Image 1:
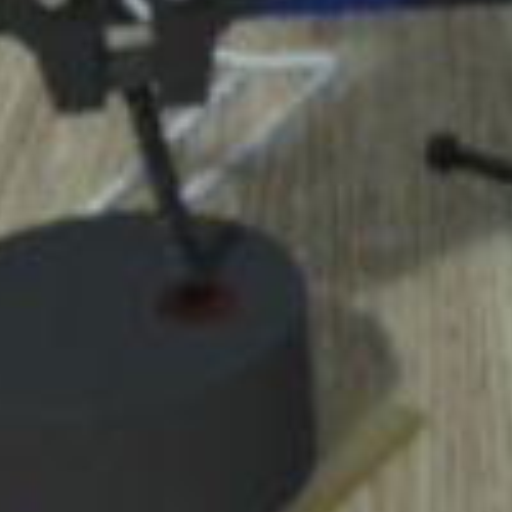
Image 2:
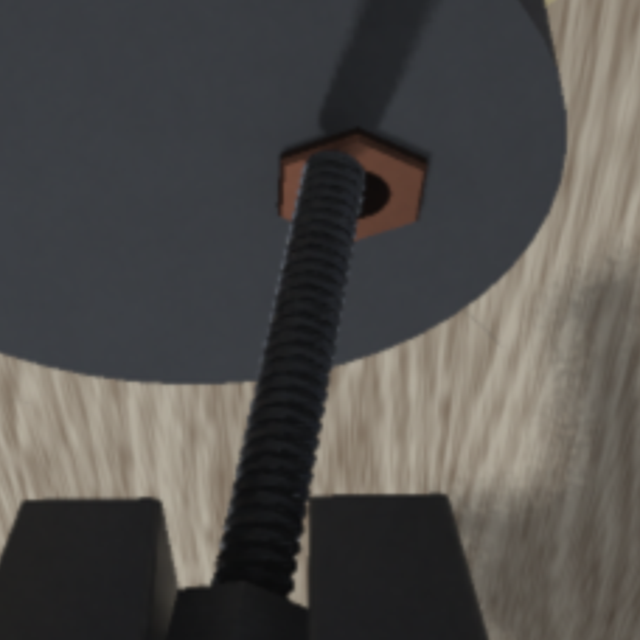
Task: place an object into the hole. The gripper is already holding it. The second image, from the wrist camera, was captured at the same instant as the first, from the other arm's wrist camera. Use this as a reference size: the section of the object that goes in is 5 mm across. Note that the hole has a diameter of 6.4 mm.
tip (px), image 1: x=189, y=271
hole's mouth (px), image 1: x=196, y=295
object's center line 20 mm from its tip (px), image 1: x=157, y=160
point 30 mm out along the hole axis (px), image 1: x=178, y=122
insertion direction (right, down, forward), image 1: [0.09, 0.92, 0.37]
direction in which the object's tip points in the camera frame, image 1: [0.24, 0.90, 0.35]
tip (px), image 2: x=335, y=169
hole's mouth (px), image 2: x=351, y=194
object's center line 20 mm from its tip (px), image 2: x=289, y=400
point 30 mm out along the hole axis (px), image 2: x=359, y=567
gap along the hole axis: 2 mm
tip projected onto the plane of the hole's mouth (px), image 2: x=334, y=152
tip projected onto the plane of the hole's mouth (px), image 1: x=190, y=280

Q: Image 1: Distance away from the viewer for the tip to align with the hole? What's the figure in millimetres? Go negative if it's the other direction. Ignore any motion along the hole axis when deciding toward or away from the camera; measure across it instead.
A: -5

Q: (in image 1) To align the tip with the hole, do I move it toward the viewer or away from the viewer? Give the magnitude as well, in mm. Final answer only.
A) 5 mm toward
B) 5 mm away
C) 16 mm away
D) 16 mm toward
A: A

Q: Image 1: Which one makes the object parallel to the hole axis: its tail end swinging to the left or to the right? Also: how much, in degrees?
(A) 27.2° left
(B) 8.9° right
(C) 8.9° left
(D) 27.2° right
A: B

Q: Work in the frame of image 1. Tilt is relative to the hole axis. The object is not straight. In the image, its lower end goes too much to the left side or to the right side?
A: right

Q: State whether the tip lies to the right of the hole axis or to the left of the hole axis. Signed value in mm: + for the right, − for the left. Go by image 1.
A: -1

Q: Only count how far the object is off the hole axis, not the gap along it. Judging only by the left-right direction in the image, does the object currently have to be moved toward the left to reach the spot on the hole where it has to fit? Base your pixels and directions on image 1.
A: No

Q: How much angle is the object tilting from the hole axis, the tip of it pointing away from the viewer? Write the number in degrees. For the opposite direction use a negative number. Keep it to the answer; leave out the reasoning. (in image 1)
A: -1.3
